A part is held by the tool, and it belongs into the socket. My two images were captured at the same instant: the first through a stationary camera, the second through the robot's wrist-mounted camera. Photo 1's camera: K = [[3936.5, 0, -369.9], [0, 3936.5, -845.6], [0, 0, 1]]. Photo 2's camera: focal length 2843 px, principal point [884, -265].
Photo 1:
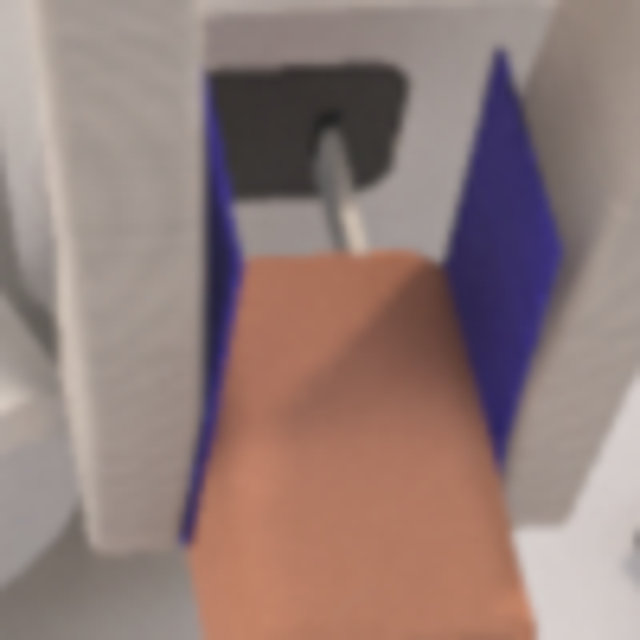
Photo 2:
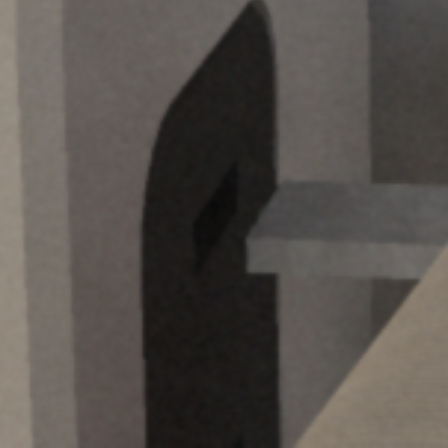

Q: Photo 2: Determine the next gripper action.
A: It's lined up and straight, so push it straight in.
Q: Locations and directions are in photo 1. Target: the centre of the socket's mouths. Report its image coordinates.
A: [259, 136]
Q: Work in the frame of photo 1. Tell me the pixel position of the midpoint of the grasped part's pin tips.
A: [259, 151]
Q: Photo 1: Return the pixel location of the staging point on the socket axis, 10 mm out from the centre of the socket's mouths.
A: [279, 226]
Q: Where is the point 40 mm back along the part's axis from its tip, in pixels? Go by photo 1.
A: [345, 540]
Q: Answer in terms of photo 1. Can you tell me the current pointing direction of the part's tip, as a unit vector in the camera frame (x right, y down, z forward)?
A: [-0.07, -0.65, 0.76]
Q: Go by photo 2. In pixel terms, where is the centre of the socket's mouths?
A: [219, 356]
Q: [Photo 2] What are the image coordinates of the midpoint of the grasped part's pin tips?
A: [259, 365]
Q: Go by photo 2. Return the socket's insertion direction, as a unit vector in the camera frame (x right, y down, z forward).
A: [-1.00, -0.04, 0.02]
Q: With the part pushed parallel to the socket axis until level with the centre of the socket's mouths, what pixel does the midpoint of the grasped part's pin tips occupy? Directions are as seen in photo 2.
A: [220, 363]
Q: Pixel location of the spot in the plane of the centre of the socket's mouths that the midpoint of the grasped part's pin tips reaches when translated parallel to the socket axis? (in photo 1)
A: [256, 136]
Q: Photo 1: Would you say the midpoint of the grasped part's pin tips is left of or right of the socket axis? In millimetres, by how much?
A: left, 0.3 mm
